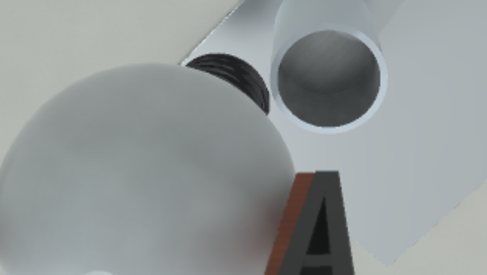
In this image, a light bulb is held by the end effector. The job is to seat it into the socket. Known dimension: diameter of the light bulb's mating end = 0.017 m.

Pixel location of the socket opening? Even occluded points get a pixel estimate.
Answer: (329, 80)
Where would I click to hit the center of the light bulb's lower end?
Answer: (221, 97)
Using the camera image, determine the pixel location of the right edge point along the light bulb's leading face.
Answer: (266, 102)
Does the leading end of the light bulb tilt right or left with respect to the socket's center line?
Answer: Right
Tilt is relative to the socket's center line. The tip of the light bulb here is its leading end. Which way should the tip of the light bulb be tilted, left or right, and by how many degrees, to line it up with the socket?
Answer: Left, 8 degrees
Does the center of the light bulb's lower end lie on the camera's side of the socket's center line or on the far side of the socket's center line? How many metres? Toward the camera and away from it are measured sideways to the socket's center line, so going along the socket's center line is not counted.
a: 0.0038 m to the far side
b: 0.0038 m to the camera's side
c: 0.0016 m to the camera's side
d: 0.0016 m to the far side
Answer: a
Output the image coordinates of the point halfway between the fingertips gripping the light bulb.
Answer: (155, 199)
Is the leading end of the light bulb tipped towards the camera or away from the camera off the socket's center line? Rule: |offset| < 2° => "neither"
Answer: neither
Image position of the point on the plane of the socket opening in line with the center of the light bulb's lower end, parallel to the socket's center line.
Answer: (222, 92)
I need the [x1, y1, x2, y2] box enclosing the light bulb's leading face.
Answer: [176, 54, 266, 138]
